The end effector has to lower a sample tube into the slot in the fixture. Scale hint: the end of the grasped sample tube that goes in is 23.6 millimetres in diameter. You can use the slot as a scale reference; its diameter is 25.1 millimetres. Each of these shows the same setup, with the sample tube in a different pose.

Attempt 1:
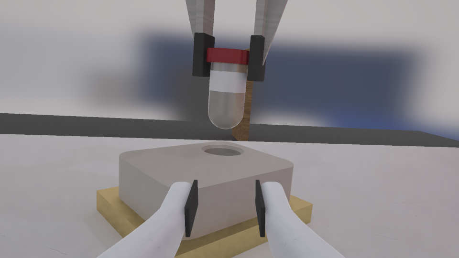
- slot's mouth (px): [222, 149]

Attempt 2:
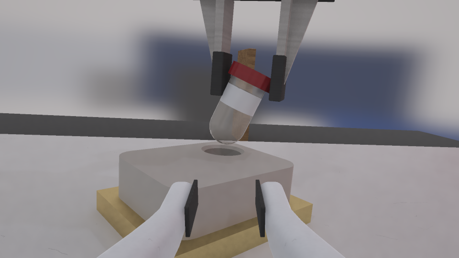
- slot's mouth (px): [222, 149]

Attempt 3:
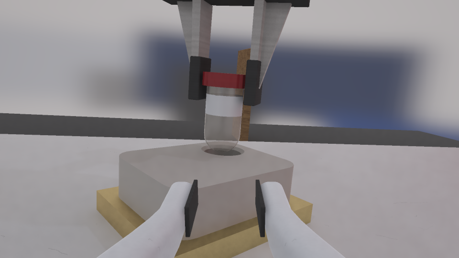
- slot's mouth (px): [222, 149]
